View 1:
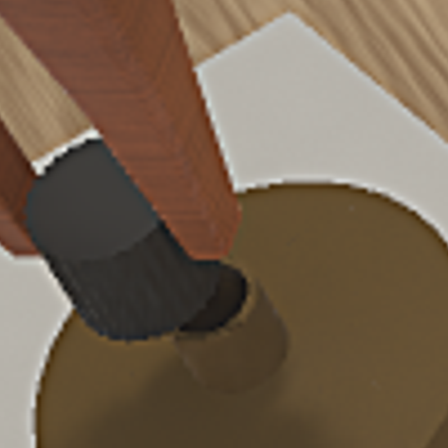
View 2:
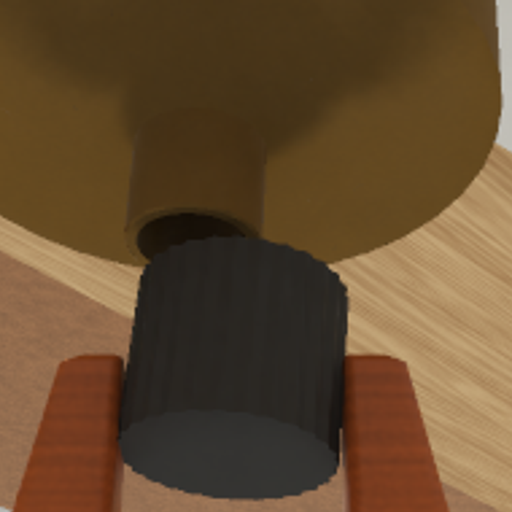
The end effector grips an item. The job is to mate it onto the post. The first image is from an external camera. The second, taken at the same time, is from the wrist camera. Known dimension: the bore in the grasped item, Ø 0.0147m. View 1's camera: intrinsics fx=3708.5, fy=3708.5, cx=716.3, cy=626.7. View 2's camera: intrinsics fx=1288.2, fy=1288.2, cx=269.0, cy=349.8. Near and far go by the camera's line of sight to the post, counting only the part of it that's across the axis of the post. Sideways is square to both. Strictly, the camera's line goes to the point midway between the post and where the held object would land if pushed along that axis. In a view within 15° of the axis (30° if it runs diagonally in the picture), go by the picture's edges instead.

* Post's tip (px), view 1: (207, 298)
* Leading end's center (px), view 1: (148, 278)
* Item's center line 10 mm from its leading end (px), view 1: (121, 232)
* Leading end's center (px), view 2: (244, 293)
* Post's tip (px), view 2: (193, 245)
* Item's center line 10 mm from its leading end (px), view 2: (234, 384)
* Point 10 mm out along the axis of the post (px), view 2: (186, 331)
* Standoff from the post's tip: 6.5 mm
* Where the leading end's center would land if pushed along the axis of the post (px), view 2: (246, 238)
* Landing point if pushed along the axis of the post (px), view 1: (167, 307)
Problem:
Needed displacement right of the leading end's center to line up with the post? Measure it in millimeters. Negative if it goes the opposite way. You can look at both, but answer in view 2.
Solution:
-5.4
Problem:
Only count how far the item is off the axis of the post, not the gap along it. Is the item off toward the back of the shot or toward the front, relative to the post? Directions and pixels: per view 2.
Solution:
Toward the front
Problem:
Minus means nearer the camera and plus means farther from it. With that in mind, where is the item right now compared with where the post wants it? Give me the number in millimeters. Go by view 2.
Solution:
-2.0 mm
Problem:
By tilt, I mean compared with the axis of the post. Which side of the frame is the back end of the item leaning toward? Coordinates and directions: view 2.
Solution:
Left
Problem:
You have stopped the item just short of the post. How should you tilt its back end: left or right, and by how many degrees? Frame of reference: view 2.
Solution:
Right, 3°
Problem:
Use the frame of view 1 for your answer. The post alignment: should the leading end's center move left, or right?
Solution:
Right
